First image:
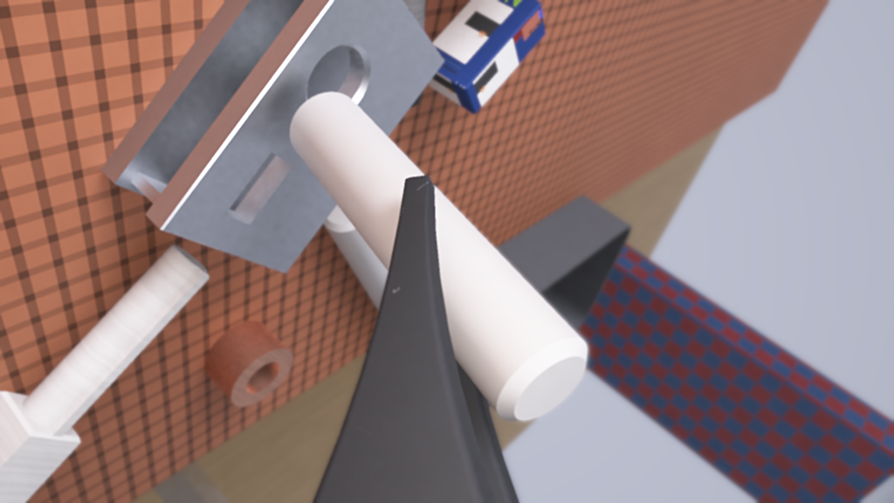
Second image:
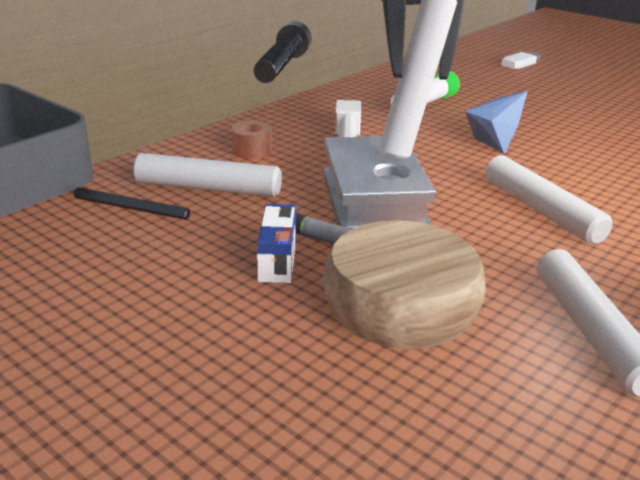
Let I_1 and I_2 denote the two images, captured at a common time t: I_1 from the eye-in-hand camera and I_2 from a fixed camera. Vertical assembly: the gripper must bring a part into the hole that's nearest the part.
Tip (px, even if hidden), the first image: [322, 123]
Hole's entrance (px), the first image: [339, 83]
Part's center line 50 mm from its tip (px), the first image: [426, 244]
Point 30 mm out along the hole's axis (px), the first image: [424, 142]
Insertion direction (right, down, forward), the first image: [-0.72, -0.56, 0.41]
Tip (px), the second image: [393, 154]
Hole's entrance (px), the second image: [391, 171]
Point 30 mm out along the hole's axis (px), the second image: [396, 120]
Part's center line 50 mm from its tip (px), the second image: [419, 67]
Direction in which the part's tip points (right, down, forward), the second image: [-0.24, 0.91, 0.34]
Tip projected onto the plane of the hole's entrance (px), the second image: [393, 163]
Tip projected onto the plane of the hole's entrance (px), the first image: [307, 112]

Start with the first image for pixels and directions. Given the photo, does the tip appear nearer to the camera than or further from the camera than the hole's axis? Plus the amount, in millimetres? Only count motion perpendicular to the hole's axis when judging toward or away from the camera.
Nearer, 3.6 mm

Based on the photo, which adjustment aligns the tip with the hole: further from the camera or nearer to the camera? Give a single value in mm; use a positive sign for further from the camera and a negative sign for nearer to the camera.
3.6

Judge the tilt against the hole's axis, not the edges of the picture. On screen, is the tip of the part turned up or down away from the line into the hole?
up

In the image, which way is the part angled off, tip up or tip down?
Tip up

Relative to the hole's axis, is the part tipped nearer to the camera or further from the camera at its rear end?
Nearer

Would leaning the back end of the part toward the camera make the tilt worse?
Yes
